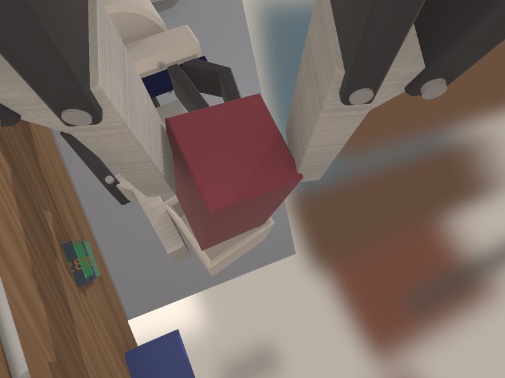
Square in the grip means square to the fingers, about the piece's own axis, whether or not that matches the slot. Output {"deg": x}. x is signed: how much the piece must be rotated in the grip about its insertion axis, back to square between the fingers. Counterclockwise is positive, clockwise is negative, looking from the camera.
{"deg": -19}

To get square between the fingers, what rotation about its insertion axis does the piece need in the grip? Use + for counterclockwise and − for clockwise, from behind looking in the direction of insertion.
-19°

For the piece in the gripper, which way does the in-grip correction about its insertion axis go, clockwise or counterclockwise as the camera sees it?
clockwise

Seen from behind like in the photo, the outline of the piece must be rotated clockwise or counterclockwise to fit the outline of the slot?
counterclockwise

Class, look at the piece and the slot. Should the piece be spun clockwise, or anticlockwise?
anticlockwise

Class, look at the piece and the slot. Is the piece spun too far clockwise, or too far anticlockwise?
clockwise

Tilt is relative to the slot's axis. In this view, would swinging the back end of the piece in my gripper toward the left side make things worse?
No

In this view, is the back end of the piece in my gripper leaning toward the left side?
No
